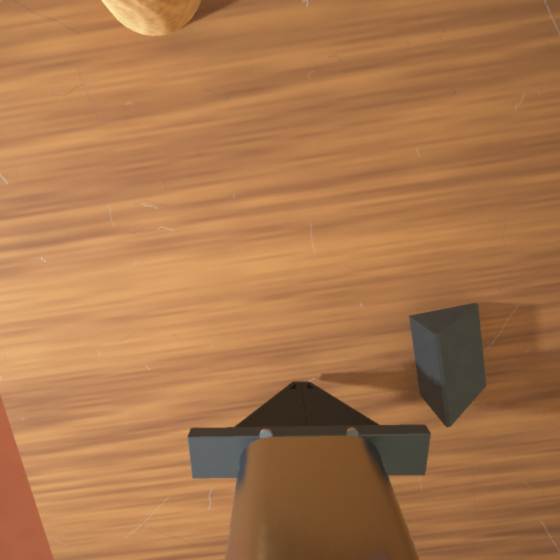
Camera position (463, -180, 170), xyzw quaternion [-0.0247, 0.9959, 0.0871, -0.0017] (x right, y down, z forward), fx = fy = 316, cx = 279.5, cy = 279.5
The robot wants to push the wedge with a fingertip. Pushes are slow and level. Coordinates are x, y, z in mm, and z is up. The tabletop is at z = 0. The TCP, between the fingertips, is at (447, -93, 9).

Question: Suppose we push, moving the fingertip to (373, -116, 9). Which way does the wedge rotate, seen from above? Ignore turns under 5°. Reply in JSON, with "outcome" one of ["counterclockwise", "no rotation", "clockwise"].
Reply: {"outcome": "clockwise"}
